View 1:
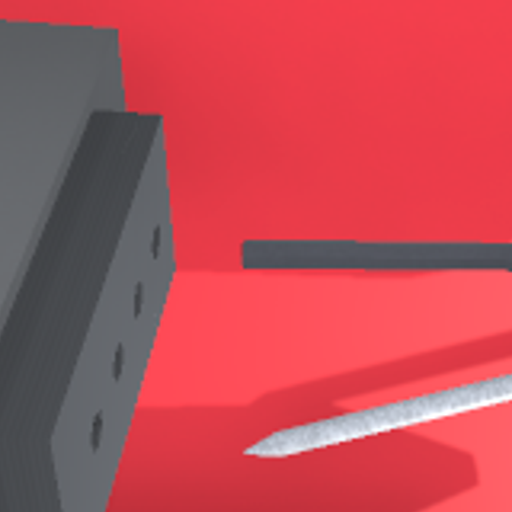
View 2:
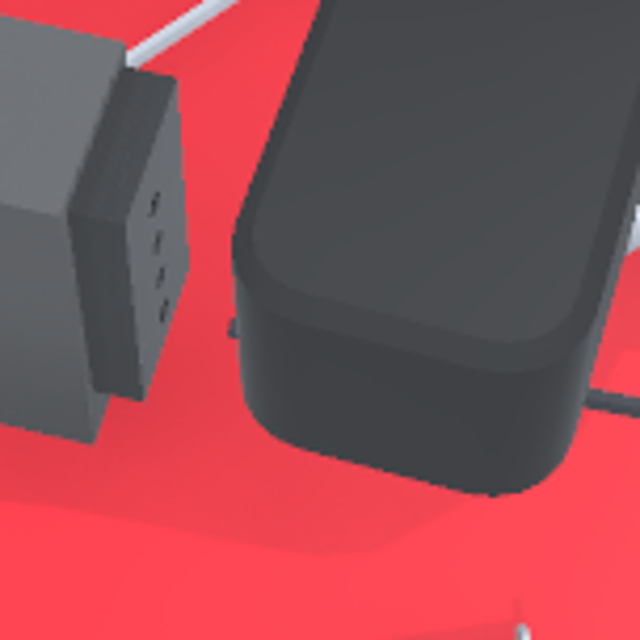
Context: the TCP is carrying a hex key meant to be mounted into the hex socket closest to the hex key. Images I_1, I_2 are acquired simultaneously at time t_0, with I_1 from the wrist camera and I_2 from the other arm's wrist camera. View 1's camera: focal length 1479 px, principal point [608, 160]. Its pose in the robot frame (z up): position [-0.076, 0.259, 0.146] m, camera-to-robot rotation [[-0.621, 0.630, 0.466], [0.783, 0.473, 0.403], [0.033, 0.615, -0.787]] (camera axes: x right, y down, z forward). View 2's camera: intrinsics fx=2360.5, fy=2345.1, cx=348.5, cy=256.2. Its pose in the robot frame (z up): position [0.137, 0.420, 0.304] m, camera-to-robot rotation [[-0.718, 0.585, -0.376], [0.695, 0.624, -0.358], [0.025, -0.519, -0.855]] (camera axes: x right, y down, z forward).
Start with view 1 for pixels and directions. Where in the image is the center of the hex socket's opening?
[156, 242]
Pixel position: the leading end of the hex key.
[243, 253]
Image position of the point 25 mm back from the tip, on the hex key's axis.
[469, 256]
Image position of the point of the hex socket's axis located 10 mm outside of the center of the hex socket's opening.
[248, 247]
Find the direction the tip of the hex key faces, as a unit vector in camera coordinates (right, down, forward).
[-1.00, -0.02, -0.08]
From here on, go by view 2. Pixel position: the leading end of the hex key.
[229, 327]
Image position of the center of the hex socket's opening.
[163, 311]
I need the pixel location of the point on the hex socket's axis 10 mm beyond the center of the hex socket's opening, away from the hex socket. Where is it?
[233, 327]
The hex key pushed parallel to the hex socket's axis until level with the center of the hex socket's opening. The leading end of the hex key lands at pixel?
[162, 311]
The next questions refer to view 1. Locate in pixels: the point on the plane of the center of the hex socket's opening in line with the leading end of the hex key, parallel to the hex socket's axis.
[155, 248]
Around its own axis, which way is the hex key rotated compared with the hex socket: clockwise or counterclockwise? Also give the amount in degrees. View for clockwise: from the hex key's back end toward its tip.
Can't tell exactly from this view: somewhere between 22° clockwise and 22° counterclockwise. A closer look or another angle would help.
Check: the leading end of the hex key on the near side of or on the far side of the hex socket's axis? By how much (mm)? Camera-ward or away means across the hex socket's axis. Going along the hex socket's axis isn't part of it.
near side, 0.2 mm
